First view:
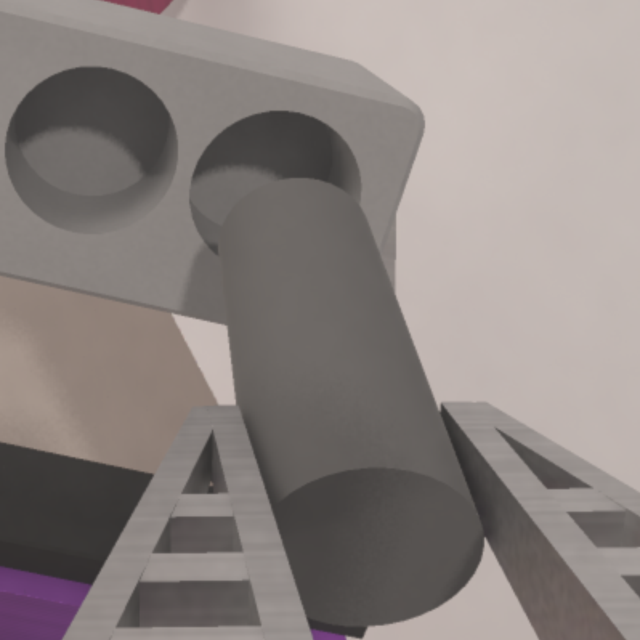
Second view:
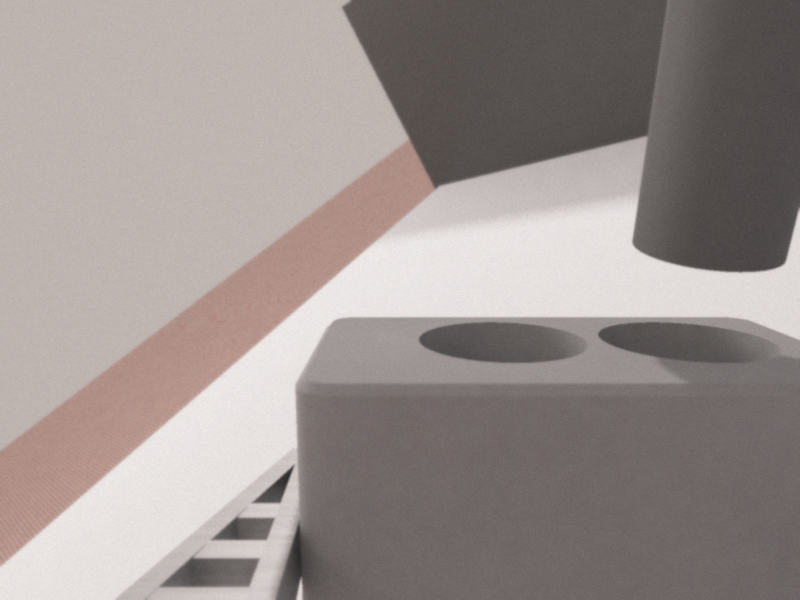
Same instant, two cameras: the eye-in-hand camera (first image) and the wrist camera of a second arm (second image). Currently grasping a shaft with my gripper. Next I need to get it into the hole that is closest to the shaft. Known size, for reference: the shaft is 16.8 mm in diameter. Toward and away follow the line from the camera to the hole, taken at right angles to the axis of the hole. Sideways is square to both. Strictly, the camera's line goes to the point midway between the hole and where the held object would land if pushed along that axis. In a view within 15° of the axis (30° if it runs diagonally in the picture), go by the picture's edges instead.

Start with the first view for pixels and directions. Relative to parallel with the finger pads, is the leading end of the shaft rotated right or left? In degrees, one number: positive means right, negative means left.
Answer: 3

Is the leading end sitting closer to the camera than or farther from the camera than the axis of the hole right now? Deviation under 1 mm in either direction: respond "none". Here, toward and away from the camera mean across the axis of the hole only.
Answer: Farther

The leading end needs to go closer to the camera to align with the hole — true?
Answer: Yes

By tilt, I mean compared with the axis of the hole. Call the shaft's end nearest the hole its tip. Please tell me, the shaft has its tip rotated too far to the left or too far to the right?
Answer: Too far to the right.

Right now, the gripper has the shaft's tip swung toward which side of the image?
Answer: Right

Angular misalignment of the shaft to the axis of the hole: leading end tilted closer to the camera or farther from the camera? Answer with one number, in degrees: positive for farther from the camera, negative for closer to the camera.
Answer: -9
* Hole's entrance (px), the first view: [275, 194]
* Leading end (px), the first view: [293, 244]
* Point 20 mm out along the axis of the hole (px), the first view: [308, 252]
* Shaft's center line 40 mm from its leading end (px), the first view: [359, 518]
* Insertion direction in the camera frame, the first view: [0.01, -0.30, 0.95]
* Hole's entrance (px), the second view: [684, 339]
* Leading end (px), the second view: [705, 248]
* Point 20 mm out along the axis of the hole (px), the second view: [698, 178]
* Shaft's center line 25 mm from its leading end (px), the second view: [751, 19]
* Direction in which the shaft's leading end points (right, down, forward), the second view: [0.00, 0.92, 0.39]
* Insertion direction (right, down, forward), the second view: [0.00, 0.98, 0.19]
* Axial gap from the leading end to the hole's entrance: 12 mm
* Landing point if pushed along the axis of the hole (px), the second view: [697, 343]
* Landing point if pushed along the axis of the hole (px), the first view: [275, 211]
